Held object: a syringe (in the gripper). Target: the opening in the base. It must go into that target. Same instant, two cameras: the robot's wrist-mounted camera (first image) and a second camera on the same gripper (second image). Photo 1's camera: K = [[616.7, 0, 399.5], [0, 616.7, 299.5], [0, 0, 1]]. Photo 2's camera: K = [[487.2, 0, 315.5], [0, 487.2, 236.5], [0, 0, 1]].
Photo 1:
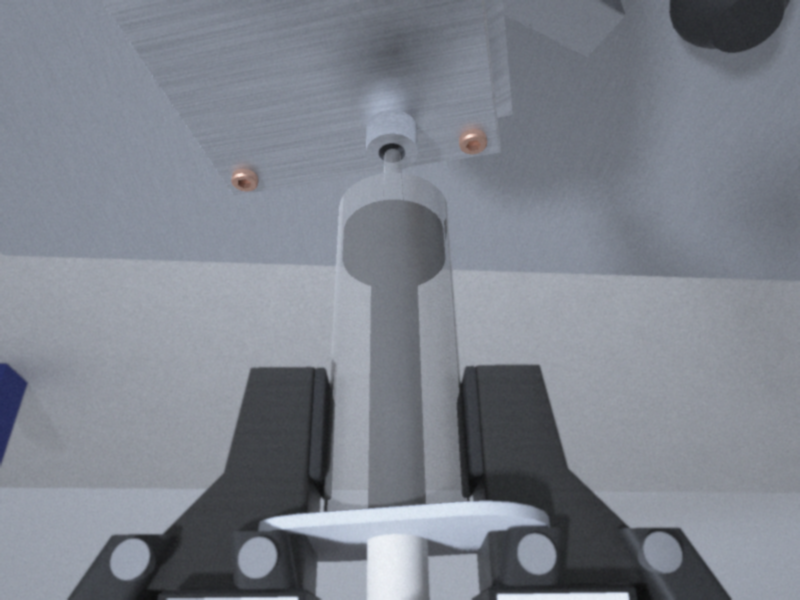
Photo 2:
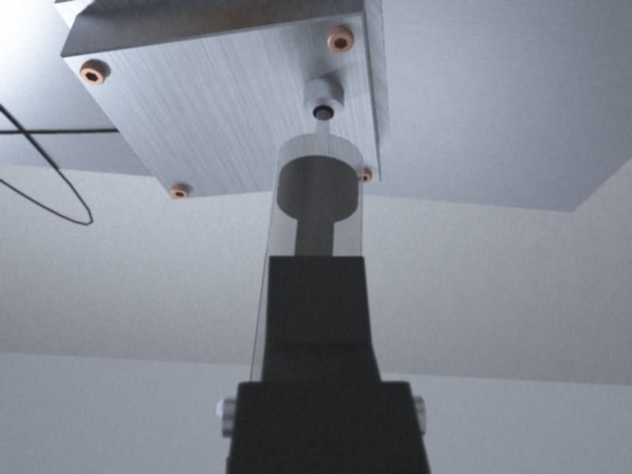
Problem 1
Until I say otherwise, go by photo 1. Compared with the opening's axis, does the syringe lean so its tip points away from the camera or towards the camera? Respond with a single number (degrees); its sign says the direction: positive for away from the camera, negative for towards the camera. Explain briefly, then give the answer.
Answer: Tip at (392, 155)
50 mm back along its center line: (395, 384)
If it were straight, that would be at (394, 389)
The difference has a component of 4.7 px towards the camera
At about 2.58 px/mm, that's 4.7 / 2.58 = 1.8 mm
Its rear end leans asin(1.8 / 50) = 2° that way, so its tip points away from the camera
=> 2

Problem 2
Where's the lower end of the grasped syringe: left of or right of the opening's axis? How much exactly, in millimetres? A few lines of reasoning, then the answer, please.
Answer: Tip at (392, 155), opening at (391, 153)
Gap along the axis ≈ 0.5 mm
Pushed straight in, it lands at (392, 153)
Its miss has a component of 0.7 px right
Scale that way ≈ 5.03 px/mm
Offset = 0.7 / 5.03 = 0.1 mm
=> right, 0.1 mm
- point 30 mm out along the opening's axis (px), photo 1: (392, 279)
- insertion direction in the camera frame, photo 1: [-0.01, -0.85, 0.52]
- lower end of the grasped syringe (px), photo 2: (323, 114)
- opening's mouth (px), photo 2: (323, 113)
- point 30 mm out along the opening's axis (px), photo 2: (321, 216)
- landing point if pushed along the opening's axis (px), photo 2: (323, 112)

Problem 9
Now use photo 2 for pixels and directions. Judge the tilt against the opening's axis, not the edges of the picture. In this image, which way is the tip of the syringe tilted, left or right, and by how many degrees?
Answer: Right, 2 degrees

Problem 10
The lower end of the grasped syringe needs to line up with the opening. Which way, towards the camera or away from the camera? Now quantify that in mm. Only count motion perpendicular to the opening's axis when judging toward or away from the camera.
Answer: away, 0.1 mm
